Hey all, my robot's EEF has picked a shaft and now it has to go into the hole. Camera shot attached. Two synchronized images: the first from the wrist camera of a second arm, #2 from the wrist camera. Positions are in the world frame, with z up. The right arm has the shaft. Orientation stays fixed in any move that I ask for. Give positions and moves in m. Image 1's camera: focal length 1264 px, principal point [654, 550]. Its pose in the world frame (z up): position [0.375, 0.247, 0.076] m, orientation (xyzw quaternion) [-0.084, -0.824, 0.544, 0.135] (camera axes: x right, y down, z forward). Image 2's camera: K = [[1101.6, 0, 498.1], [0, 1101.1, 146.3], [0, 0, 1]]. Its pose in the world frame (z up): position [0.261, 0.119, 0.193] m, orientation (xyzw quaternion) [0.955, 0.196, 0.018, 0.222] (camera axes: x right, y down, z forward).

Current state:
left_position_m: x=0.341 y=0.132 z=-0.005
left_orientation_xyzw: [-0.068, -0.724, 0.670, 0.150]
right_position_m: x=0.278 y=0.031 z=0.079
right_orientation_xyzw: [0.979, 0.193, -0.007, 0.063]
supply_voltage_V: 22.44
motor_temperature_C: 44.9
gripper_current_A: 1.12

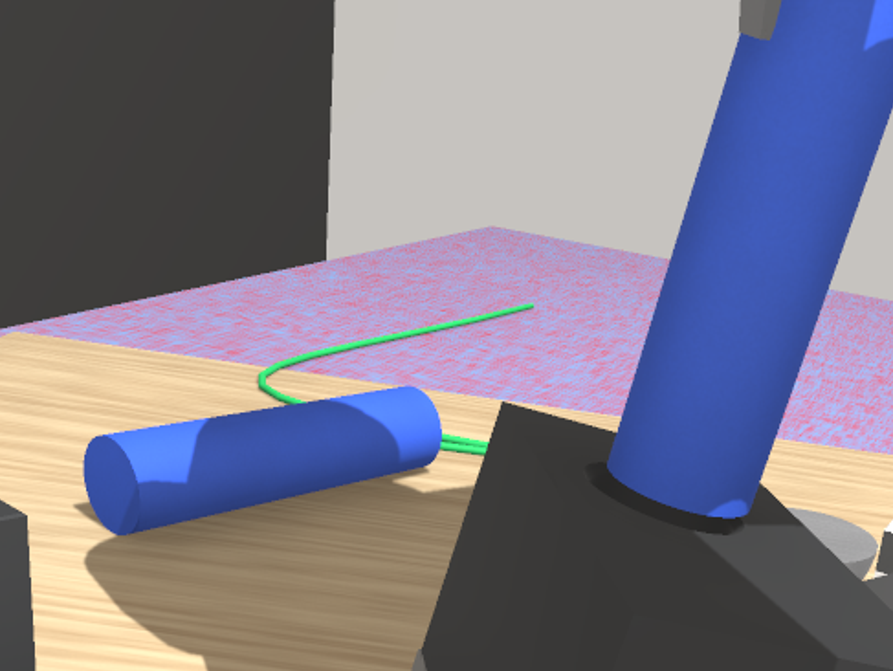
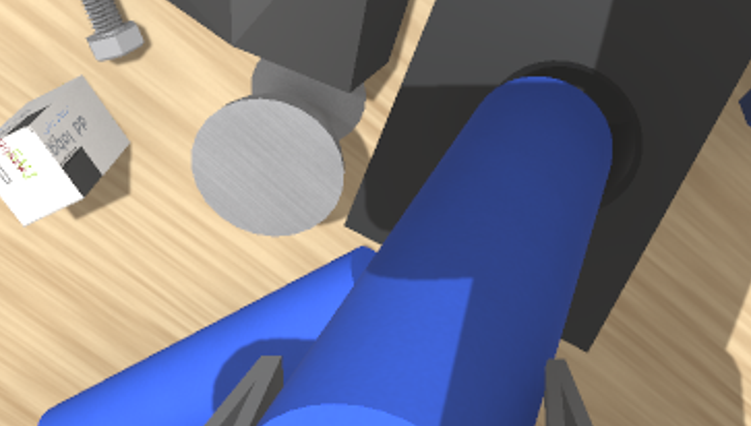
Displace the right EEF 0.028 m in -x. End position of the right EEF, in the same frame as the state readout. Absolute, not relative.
x=0.250 y=0.031 z=0.079
